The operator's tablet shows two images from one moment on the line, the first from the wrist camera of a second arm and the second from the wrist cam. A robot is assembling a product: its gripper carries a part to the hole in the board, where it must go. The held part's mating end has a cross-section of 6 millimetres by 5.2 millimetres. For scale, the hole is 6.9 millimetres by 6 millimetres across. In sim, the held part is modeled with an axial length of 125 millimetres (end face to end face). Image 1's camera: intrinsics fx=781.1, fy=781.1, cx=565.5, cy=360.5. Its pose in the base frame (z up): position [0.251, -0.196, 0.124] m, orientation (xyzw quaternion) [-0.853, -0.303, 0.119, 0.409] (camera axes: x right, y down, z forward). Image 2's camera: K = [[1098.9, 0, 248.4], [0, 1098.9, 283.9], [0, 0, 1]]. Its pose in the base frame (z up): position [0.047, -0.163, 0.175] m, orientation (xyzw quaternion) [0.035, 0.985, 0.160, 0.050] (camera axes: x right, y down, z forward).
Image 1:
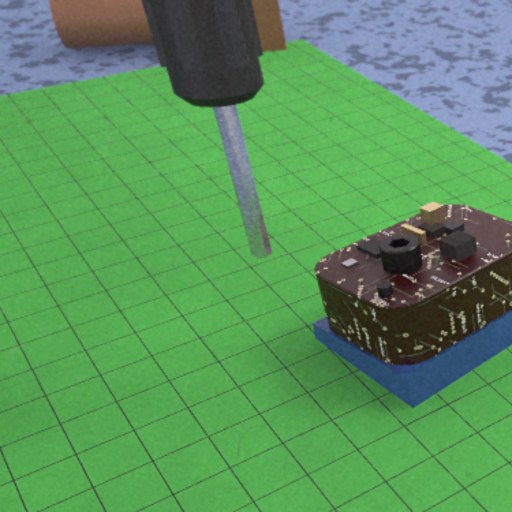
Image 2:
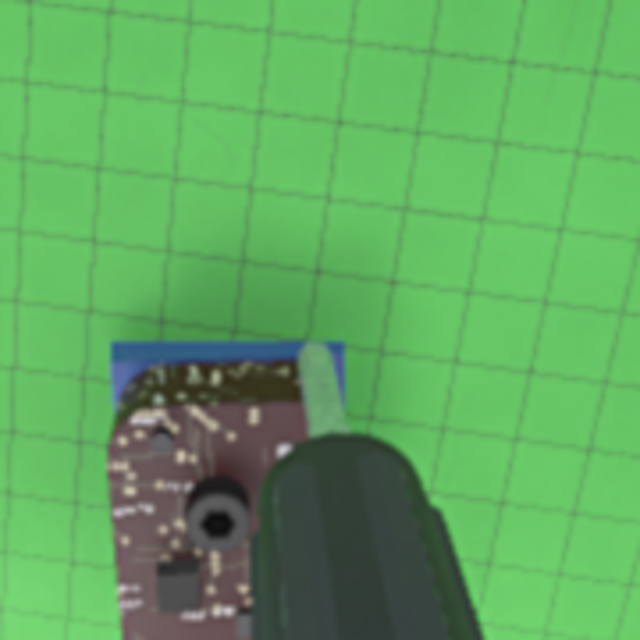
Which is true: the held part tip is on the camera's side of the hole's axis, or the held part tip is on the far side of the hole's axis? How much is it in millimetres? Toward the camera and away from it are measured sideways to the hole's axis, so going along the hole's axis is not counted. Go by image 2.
Camera's side, 36.2 mm

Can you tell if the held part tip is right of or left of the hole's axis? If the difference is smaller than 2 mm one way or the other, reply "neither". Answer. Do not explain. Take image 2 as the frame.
Right

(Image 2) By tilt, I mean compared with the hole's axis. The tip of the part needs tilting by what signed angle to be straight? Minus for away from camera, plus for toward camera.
-2°

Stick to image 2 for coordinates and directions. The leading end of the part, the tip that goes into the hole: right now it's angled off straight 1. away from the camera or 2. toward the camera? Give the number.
2
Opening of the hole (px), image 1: (399, 242)
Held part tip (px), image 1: (262, 254)
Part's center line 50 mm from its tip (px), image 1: (219, 86)
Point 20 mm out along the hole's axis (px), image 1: (388, 184)
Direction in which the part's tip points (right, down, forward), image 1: [0.01, 0.83, 0.56]
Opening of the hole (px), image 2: (217, 525)
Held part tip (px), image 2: (314, 355)
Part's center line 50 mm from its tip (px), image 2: (341, 507)
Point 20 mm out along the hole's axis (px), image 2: (216, 585)
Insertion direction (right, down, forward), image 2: [-0.02, -0.32, 0.95]
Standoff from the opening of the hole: 5.2 mm
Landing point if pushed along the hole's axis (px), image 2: (312, 344)
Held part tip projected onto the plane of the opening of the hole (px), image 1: (266, 269)
